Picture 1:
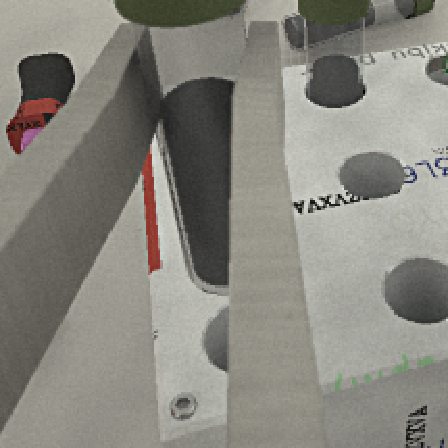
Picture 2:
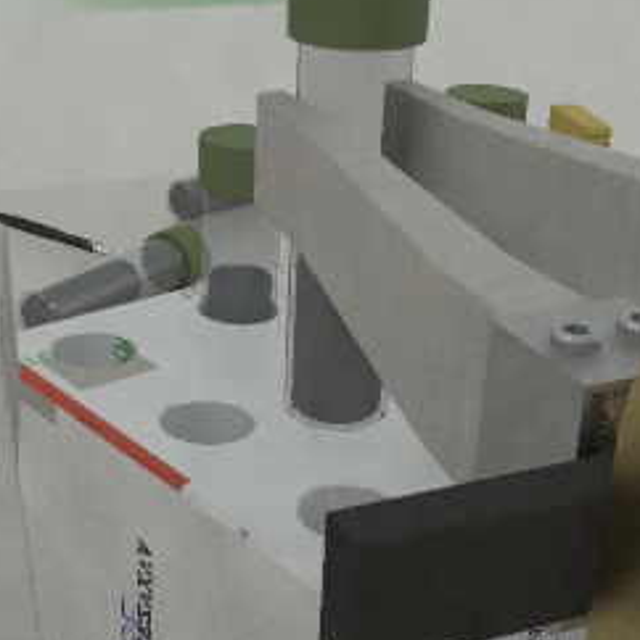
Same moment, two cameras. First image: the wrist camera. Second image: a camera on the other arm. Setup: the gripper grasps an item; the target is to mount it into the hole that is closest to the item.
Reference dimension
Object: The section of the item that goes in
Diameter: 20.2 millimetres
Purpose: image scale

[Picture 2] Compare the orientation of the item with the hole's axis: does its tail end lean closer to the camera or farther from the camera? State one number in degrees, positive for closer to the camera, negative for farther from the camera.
1
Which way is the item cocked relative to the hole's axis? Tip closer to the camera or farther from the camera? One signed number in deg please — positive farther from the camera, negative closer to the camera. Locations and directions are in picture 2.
1
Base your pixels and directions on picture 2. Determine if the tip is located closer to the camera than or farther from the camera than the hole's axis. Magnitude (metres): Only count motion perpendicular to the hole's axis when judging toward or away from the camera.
Farther, 0.0023 m
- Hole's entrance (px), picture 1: [248, 333]
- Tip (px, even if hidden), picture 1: [230, 261]
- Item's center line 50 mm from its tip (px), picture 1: [201, 93]
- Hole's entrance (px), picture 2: [350, 510]
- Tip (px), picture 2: [334, 408]
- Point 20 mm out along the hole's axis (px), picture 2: [358, 421]
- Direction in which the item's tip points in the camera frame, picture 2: [-0.02, 0.92, 0.38]
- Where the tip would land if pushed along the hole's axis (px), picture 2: [327, 502]
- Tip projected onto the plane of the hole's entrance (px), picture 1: [238, 318]
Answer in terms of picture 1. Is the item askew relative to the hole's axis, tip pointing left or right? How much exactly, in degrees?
Right, 1°
